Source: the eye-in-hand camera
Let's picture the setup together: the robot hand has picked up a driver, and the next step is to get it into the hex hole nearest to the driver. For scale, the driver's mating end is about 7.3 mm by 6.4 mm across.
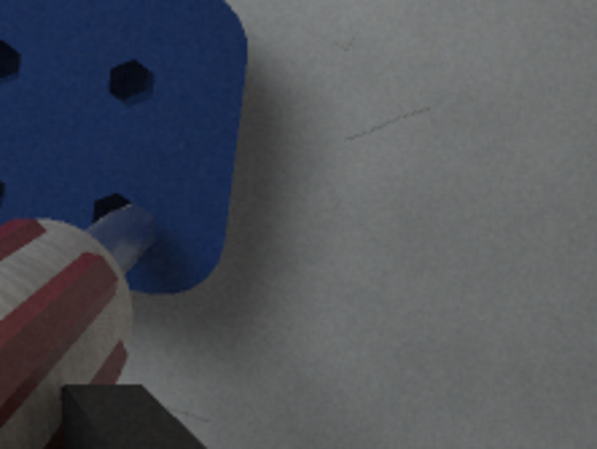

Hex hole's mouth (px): (115,216)
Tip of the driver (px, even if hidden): (134,225)
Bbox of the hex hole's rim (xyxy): [92, 193, 138, 239]
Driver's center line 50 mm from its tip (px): (67,285)
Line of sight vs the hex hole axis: 15.0 degrees
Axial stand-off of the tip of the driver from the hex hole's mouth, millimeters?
Hard to tell when looking along the axis: about 1 to 20 mm. A side view would settle it.
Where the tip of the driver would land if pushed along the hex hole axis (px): (130,217)
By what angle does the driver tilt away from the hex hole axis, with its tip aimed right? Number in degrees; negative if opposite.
11.1
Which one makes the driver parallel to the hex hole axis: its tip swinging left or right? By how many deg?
Left, 11.1 degrees
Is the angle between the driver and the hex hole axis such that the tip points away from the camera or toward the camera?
Away
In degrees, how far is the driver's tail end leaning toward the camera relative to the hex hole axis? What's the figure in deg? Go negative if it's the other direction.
10.6
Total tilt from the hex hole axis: 15.3 degrees
